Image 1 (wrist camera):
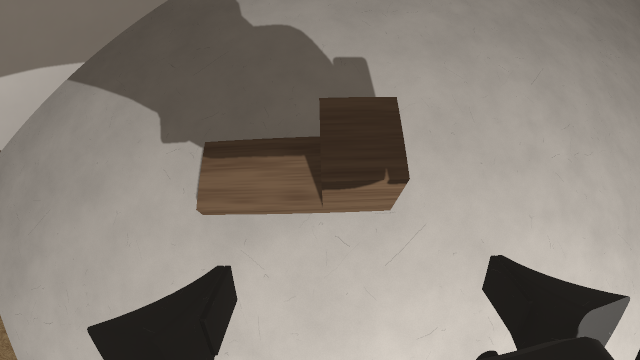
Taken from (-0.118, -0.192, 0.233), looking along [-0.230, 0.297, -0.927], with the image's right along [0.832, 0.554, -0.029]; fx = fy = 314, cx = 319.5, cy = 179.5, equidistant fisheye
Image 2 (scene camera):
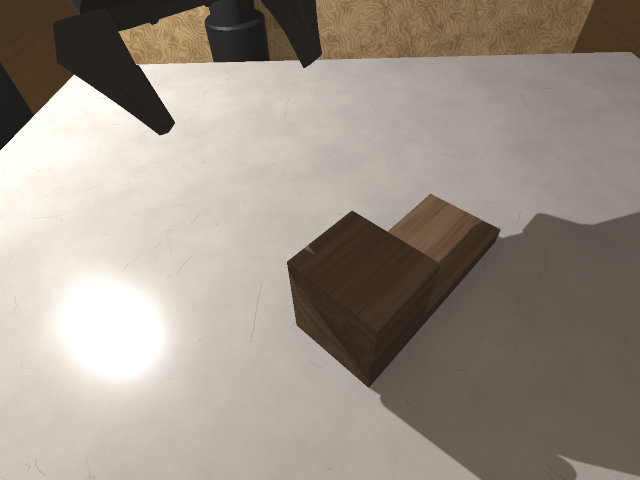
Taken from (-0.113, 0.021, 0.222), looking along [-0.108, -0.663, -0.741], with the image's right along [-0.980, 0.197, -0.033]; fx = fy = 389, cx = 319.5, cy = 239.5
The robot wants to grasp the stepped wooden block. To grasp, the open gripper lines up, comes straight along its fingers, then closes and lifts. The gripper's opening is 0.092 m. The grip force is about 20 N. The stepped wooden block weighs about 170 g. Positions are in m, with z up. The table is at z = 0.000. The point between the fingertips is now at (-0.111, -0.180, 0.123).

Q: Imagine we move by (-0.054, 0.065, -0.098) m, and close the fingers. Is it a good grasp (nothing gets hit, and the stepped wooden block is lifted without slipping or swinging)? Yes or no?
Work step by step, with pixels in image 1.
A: Open fingertips: (270, 173) and (396, 170)
Their height above the table: 0.025 m
Way in: clear.
The fingers overlap it by 0.045 m from their tips.
Width at the pads: 0.051 m
Once gripped, the pads press on it head-on.
Weight: about 170 g
Center of mass: (327, 163)
The pads can hold that.
Answer: Yes
